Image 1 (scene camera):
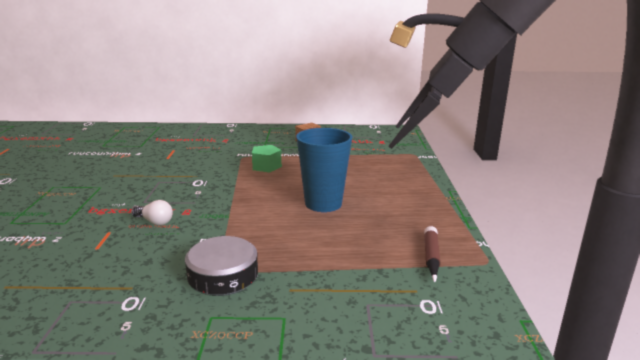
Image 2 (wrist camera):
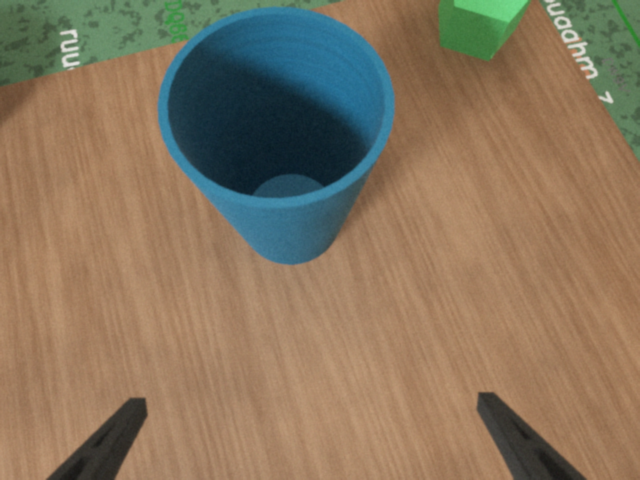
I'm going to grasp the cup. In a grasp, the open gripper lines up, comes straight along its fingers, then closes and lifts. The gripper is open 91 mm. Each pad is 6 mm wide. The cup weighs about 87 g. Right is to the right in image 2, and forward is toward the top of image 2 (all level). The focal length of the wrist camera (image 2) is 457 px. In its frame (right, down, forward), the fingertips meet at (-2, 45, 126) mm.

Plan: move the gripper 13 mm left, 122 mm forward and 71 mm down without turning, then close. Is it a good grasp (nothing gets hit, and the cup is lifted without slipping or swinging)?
Yes.

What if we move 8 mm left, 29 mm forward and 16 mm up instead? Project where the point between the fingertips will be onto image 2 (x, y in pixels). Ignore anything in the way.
(284, 286)

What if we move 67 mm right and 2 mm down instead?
(552, 403)
